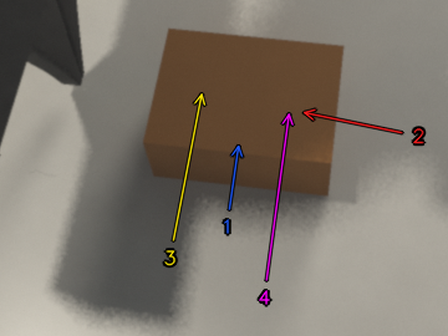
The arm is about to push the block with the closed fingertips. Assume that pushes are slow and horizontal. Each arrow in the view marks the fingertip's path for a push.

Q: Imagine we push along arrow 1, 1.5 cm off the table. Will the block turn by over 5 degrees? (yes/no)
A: no
